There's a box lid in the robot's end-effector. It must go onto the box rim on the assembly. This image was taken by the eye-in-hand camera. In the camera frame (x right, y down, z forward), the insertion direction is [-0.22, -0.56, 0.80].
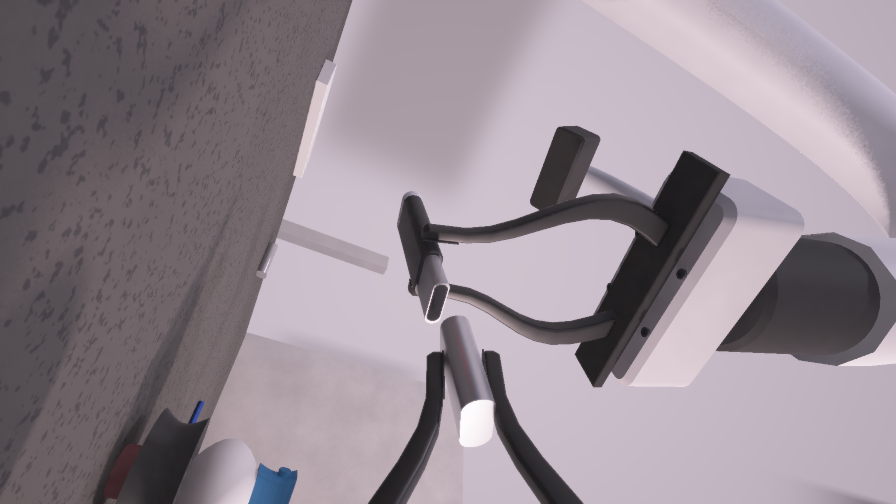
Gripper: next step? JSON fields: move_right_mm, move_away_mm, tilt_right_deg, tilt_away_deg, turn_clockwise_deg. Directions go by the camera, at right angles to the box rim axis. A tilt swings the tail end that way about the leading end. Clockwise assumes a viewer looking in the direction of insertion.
{"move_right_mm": -1.9, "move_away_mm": -2.2, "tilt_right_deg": 2, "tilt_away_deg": -3, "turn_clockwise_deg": 14}

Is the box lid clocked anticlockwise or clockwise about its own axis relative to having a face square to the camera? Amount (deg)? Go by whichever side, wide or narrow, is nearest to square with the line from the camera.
clockwise, 11.4°
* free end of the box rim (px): [437, 303]
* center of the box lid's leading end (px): [454, 339]
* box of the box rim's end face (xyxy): [425, 282, 449, 323]
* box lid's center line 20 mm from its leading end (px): [467, 388]
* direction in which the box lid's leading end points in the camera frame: [-0.19, -0.60, 0.78]
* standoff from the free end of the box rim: 17.2 mm
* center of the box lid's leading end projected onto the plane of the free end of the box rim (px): [443, 306]
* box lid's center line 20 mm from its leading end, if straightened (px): [469, 386]
